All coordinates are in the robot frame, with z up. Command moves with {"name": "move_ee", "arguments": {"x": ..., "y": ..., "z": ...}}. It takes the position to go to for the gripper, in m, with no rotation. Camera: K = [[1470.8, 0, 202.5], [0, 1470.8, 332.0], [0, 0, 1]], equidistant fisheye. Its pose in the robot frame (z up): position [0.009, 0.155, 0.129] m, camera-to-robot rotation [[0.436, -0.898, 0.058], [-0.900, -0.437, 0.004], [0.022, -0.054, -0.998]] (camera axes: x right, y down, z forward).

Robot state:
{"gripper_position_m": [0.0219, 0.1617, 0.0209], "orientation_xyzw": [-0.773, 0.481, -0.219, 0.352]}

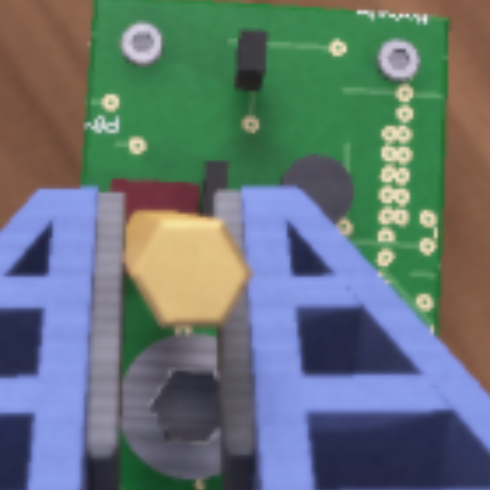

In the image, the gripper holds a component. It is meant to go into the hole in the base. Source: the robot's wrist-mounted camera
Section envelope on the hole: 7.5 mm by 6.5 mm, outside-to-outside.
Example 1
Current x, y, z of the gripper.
[0.0219, 0.1617, 0.0209]
